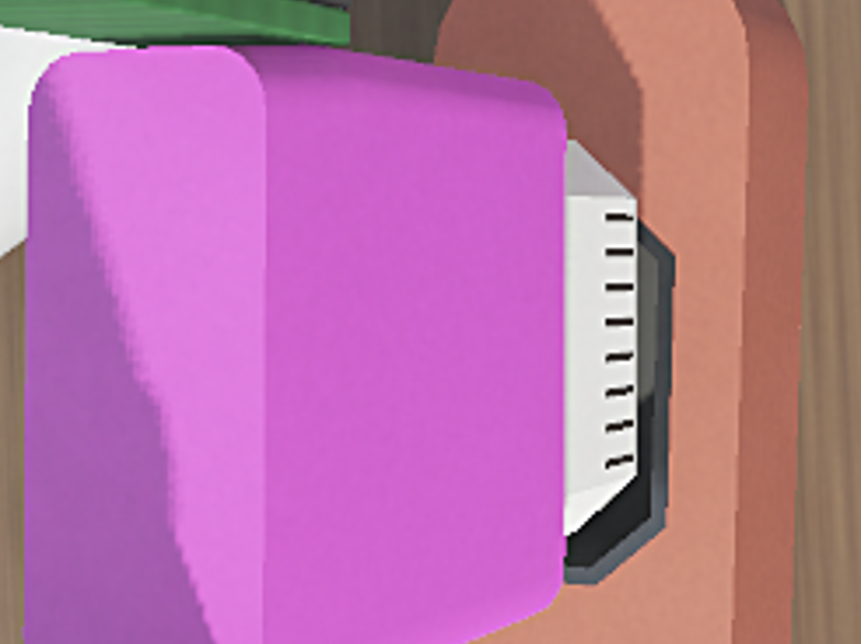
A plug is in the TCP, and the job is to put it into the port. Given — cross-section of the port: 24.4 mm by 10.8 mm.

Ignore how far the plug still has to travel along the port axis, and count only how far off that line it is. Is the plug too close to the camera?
Yes.
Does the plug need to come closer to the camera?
No.
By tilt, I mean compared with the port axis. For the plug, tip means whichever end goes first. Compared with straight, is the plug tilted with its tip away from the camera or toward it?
It's tilted with its tip toward the camera.
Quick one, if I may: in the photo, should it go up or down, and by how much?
Down, 3.4 mm
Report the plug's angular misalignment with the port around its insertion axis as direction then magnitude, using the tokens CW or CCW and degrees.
CCW 2
